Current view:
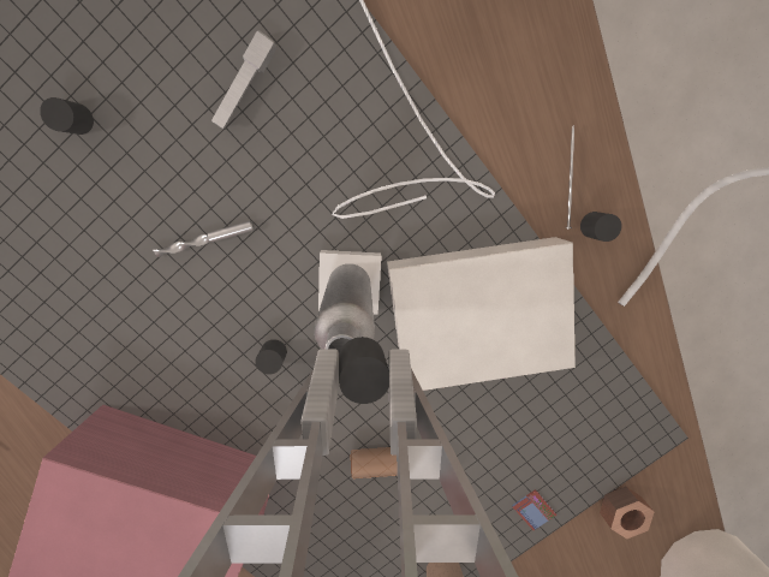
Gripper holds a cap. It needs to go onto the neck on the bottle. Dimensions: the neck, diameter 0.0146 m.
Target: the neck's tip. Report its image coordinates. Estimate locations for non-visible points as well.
(342, 351)

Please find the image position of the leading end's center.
(361, 358)

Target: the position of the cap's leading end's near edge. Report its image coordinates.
(362, 336)

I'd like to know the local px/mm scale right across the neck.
2.4

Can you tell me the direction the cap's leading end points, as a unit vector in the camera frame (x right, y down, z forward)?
[-0.12, -0.26, 0.96]

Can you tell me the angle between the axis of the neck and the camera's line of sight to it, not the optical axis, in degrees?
23 degrees

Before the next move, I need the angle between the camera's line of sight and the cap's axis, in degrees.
25 degrees

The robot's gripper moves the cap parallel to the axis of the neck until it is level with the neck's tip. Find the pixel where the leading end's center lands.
(361, 349)

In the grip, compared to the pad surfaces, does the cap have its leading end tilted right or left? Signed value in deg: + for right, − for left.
-6

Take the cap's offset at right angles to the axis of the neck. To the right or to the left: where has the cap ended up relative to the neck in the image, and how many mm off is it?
To the right, 7.7 mm

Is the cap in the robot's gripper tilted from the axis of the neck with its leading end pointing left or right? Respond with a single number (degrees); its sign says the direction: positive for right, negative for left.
-4

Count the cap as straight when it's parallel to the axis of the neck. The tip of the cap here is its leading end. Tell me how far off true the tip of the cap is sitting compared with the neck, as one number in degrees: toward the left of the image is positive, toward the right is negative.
4°
